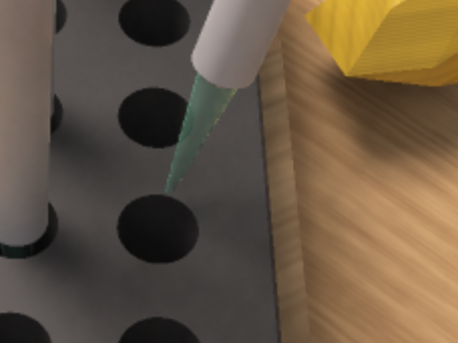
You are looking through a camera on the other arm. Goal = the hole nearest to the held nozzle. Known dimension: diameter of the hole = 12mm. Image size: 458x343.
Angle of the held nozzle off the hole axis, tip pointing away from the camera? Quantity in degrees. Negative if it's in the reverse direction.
-12
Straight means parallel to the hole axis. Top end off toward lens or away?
away
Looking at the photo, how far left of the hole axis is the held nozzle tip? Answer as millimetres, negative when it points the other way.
-0.7
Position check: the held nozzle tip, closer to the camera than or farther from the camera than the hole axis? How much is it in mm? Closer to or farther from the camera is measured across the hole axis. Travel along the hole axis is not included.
5.1 mm farther
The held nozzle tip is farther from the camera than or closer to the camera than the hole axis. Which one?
farther
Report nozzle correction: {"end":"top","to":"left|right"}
{"end":"top","to":"left"}
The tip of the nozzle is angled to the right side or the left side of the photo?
It is angled to the left side.
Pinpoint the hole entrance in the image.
(157, 228)
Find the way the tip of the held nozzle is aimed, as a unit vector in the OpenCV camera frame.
[-0.27, 0.70, 0.66]
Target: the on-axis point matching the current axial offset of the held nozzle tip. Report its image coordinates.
(159, 219)
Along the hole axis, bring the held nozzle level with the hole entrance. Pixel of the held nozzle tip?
(167, 200)
